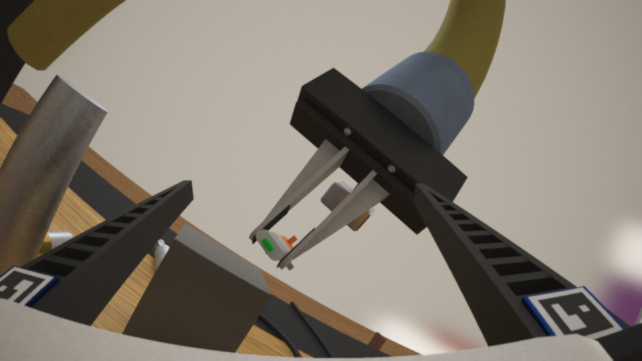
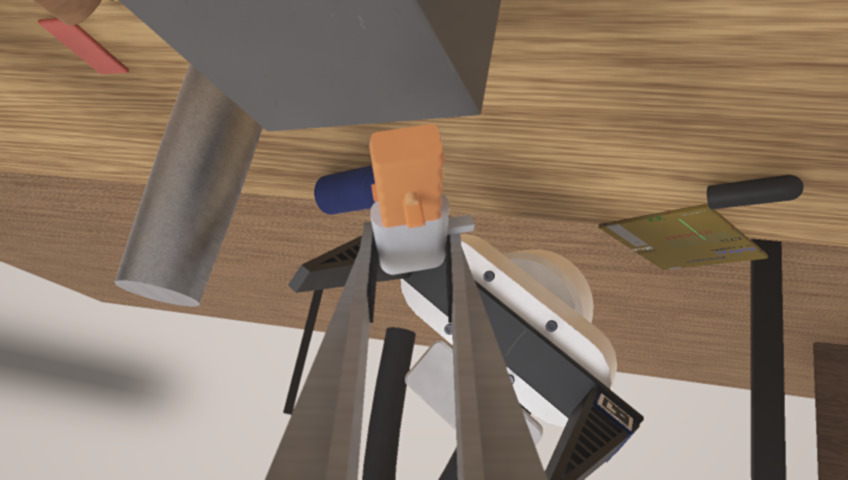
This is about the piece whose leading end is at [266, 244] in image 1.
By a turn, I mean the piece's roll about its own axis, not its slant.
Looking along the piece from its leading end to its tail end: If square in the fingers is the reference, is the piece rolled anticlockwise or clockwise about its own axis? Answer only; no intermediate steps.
clockwise

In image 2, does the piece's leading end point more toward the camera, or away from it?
away
